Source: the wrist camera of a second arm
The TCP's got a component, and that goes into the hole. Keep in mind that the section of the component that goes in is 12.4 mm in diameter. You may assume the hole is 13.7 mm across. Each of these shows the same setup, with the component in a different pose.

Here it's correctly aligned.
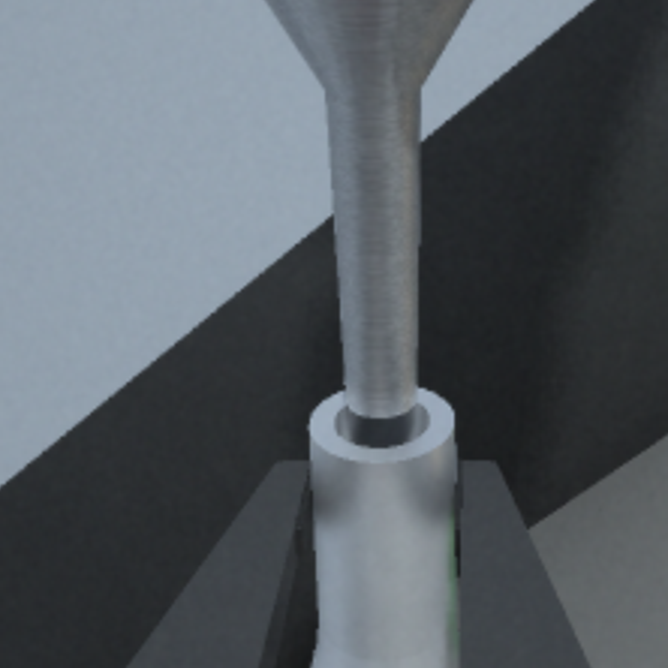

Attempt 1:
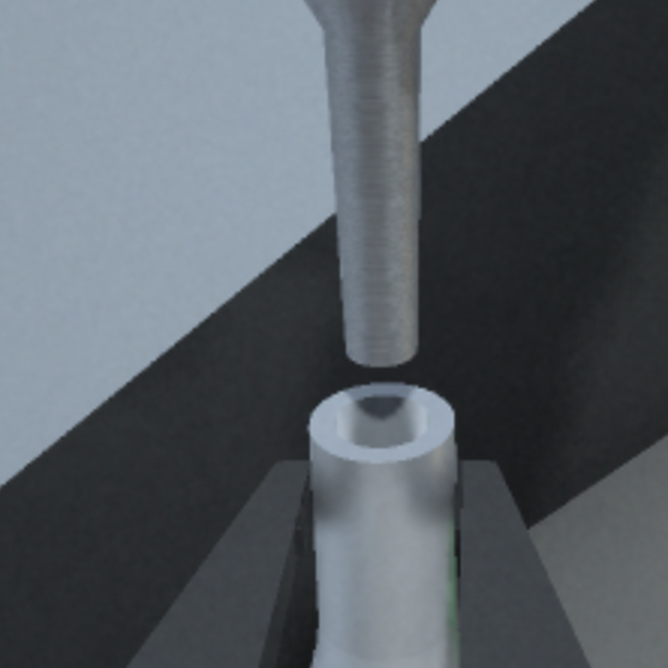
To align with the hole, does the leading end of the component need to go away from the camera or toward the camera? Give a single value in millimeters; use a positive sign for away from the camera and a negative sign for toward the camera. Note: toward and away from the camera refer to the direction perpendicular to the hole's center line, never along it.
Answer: 0.1
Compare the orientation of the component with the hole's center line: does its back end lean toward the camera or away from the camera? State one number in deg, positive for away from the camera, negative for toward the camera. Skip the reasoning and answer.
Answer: -0.2
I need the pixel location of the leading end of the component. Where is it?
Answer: (381, 348)
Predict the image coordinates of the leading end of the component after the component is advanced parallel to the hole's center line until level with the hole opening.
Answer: (383, 420)

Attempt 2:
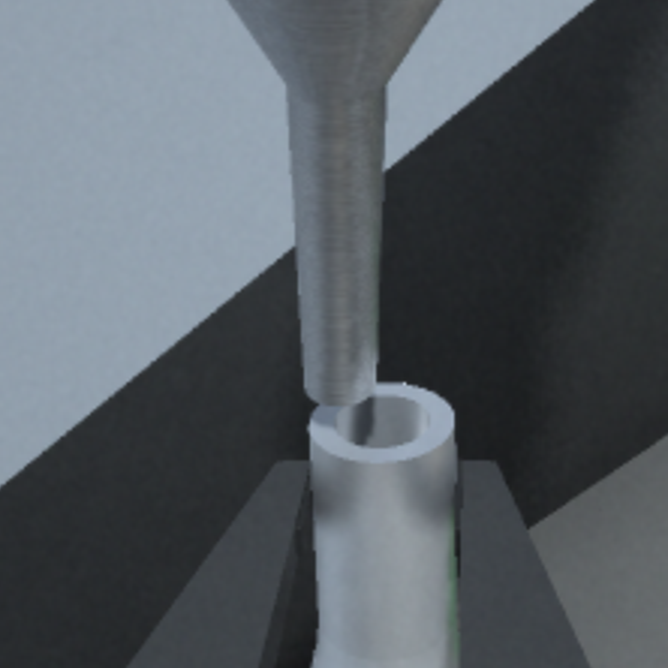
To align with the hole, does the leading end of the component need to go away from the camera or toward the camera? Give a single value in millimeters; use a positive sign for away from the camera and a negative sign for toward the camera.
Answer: 1.2
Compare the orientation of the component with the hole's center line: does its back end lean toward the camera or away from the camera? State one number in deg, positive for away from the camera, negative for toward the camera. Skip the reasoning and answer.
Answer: -7.2
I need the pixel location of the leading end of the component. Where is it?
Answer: (340, 384)
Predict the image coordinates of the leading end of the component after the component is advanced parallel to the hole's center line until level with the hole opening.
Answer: (342, 427)

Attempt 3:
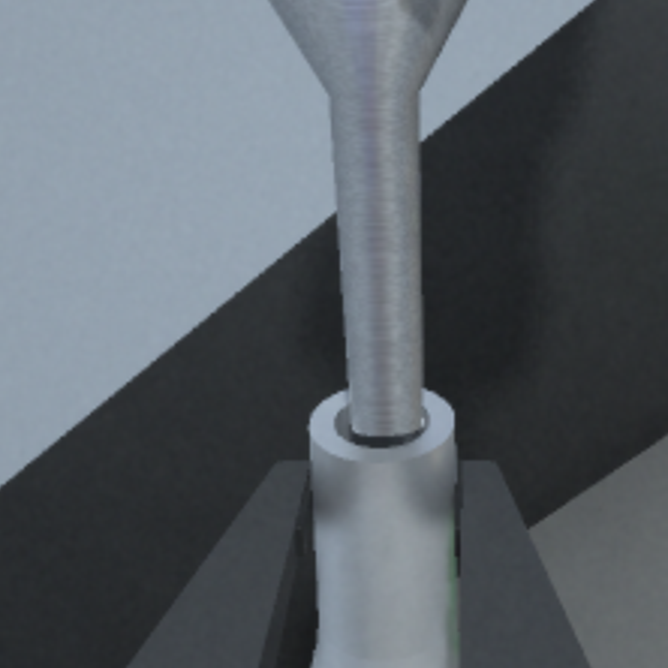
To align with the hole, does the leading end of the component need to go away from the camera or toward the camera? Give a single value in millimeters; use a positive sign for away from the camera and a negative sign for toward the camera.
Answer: 4.8
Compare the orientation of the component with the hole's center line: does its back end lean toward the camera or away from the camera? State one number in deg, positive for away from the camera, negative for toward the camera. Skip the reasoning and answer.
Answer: 17.3
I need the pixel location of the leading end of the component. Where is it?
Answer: (387, 426)
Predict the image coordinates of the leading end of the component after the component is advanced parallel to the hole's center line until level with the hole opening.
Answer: (388, 439)

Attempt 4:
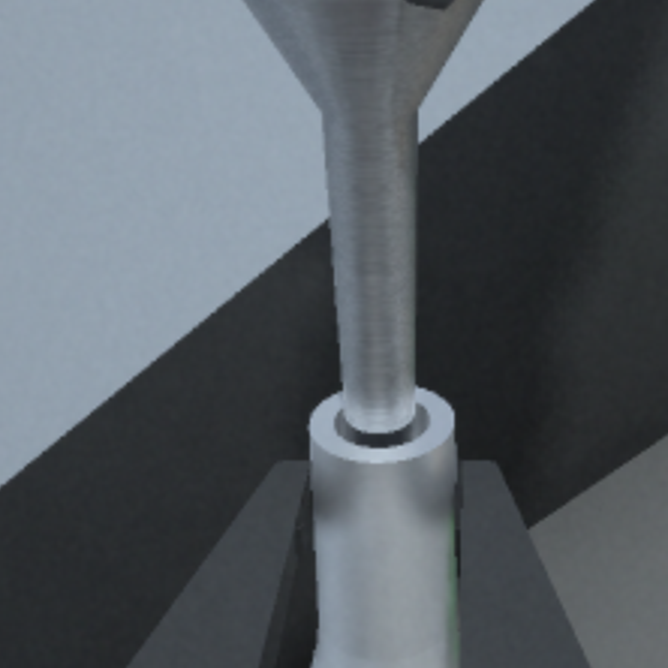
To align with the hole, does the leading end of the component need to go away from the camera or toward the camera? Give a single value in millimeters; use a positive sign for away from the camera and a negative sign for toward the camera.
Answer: 0.1
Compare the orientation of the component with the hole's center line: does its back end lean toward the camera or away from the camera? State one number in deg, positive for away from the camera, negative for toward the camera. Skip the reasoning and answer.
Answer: -2.2
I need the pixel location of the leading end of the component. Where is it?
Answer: (379, 412)
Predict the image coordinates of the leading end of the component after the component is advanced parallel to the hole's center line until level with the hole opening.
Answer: (380, 421)

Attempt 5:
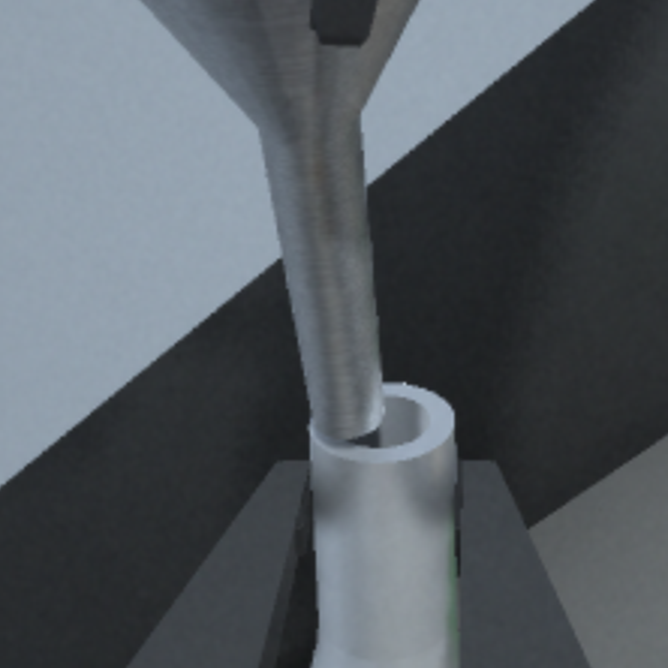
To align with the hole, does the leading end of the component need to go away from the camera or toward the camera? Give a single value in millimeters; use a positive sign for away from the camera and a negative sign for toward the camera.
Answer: 3.7
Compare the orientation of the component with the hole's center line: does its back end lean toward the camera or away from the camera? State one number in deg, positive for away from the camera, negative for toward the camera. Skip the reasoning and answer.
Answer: -7.9
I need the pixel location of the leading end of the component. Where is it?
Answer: (348, 414)
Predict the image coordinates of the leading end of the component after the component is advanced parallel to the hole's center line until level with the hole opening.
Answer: (349, 437)

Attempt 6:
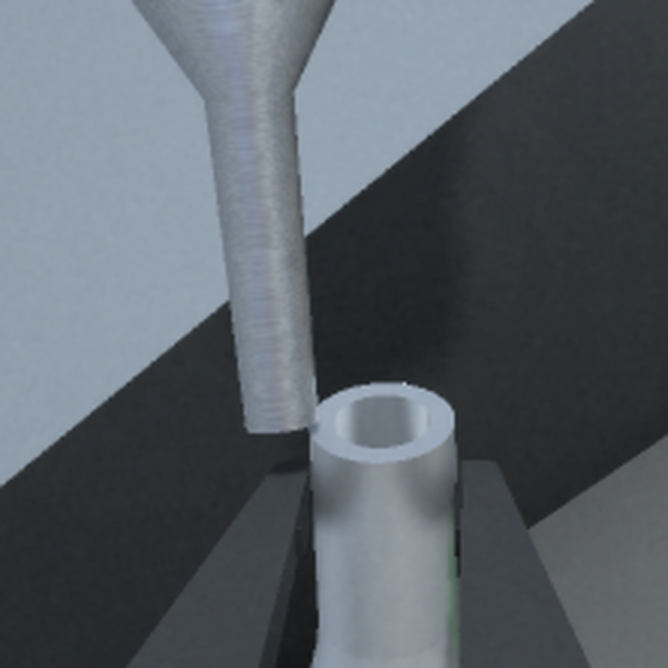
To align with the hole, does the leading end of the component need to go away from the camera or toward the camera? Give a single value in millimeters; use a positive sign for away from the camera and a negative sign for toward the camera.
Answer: 2.4
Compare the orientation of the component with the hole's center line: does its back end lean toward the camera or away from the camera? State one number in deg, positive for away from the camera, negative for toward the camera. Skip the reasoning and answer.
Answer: 21.1
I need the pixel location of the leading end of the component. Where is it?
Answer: (282, 425)
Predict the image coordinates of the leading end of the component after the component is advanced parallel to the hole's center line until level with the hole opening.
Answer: (283, 437)

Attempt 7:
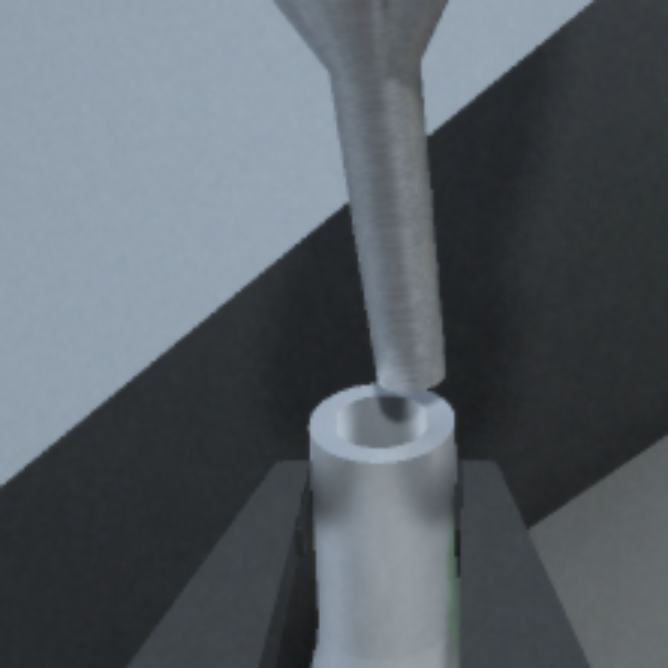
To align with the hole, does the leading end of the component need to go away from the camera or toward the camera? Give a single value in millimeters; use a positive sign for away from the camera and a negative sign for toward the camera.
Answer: -3.9
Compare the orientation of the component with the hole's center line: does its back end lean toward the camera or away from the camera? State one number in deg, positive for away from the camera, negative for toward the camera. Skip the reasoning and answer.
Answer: 3.7
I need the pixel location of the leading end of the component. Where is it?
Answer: (411, 376)
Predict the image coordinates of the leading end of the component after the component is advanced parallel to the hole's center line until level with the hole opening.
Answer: (412, 404)
